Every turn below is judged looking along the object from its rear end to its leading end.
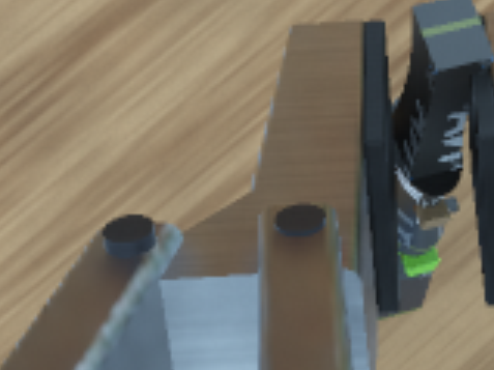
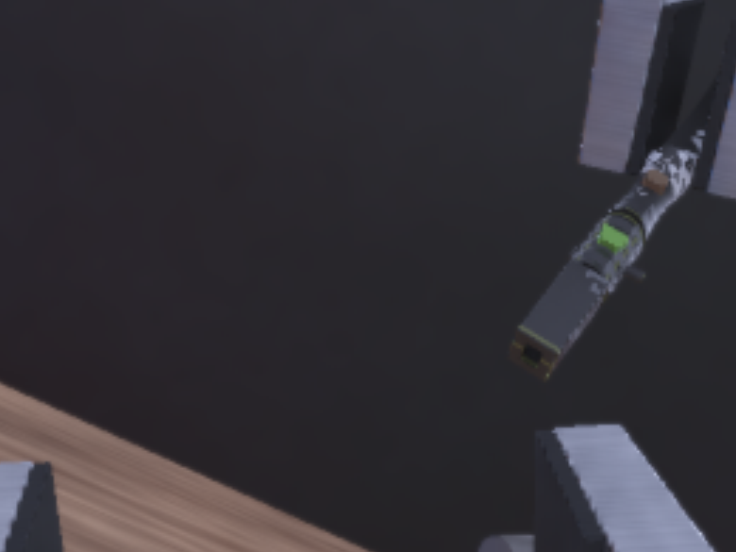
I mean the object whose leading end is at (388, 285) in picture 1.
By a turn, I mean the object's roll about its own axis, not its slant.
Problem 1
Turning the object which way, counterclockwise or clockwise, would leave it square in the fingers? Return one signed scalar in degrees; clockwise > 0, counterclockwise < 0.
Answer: 15
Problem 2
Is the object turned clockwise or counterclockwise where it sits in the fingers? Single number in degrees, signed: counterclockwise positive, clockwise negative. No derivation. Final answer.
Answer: 15
